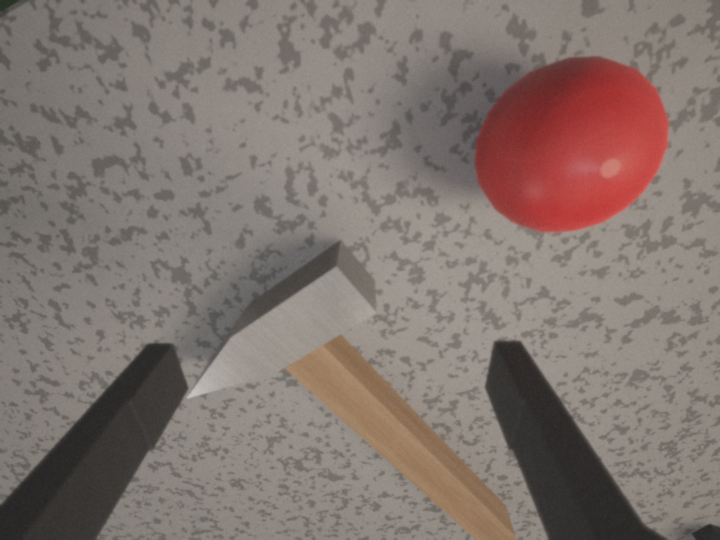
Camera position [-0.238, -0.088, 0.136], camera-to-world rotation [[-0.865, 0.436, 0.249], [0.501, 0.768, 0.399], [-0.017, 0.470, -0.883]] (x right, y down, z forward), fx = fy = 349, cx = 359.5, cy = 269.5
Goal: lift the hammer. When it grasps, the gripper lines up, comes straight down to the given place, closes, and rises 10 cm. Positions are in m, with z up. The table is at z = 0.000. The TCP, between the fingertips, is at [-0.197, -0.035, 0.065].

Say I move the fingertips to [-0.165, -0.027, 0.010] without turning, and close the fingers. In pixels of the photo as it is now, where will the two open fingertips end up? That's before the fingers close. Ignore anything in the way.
[196, 316] and [384, 315]

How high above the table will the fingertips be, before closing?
0.010 m

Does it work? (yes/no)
yes

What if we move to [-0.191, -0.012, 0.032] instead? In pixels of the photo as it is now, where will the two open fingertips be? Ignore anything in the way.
[250, 349] and [467, 347]

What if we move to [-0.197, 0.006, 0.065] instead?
[271, 450] and [534, 450]

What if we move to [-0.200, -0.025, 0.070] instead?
[204, 399] and [516, 398]

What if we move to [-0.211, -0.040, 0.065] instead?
[207, 331] and [535, 329]

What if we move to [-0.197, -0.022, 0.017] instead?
[258, 304] and [463, 302]
